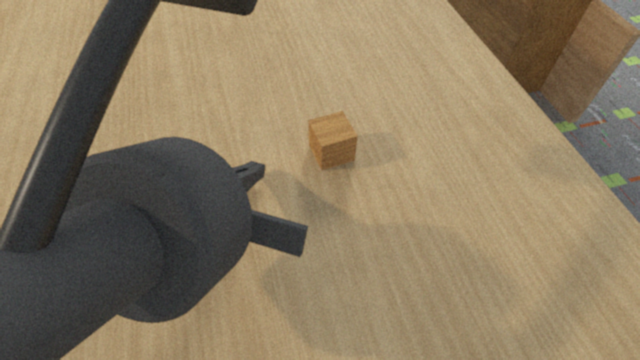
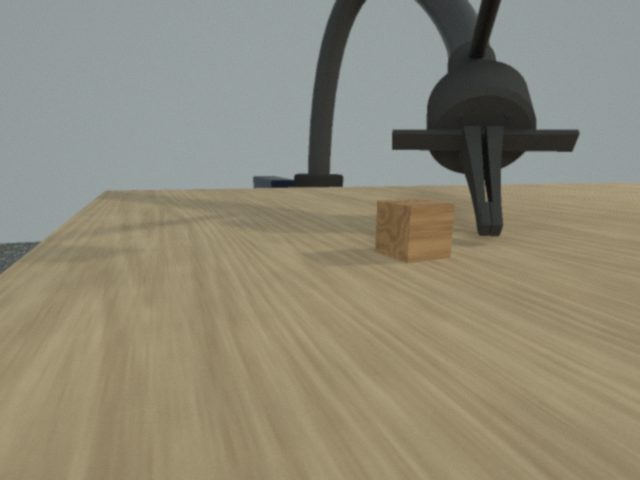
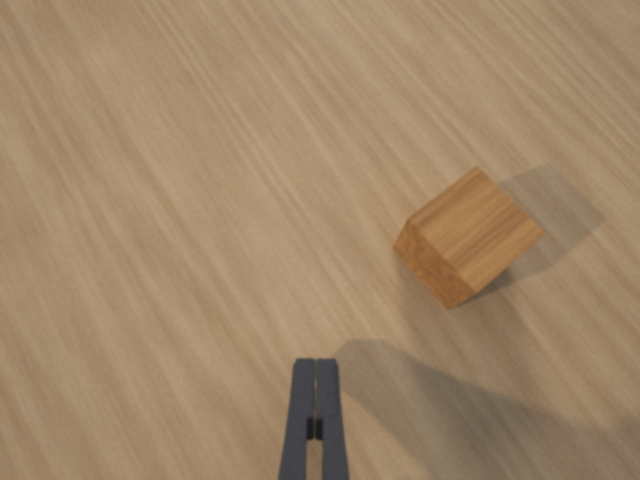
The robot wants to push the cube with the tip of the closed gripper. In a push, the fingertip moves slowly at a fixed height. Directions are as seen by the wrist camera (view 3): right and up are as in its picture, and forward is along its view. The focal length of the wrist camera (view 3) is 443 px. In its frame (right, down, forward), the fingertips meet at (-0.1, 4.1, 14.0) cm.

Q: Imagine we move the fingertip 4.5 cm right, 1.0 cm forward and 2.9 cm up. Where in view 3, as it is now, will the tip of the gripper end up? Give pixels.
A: (449, 274)

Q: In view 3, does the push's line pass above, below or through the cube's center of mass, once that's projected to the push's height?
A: Below it

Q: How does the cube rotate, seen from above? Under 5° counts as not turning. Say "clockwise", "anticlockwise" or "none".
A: anticlockwise

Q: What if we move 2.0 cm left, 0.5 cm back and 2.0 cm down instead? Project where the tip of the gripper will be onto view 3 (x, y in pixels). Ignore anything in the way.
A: (250, 438)

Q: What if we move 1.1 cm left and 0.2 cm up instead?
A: (280, 363)

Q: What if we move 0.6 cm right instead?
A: (333, 369)

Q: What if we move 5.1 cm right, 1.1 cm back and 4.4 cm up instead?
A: (489, 228)
